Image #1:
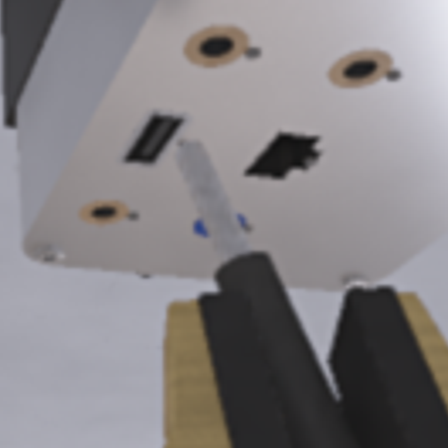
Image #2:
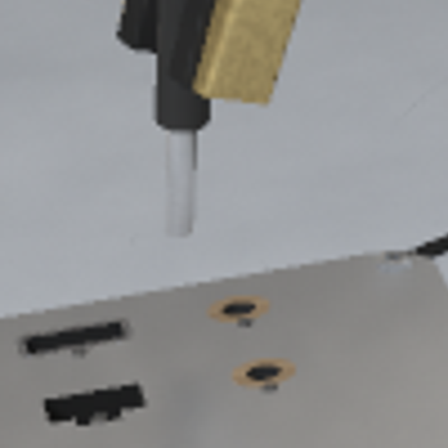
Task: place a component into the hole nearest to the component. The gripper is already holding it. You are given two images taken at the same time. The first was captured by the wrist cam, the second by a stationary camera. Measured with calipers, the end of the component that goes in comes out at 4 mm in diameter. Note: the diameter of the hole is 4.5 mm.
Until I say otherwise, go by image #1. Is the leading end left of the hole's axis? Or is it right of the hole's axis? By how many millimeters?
left, 5 mm
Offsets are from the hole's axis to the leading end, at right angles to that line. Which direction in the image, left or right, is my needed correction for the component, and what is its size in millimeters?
Right, 5 mm
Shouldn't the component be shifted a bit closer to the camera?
Yes
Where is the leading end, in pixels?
(187, 147)
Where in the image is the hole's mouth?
(216, 46)
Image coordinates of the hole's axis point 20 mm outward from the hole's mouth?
(236, 183)
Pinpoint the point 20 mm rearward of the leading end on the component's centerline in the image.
(248, 281)
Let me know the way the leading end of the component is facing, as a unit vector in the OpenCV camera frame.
[-0.29, -0.85, 0.45]
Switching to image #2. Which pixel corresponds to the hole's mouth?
(238, 308)
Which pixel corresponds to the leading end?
(177, 231)
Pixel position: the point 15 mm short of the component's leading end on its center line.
(181, 136)
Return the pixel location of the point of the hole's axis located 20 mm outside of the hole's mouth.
(222, 168)
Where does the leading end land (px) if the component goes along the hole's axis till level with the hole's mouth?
(187, 310)
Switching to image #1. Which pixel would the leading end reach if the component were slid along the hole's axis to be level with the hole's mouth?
(178, 74)
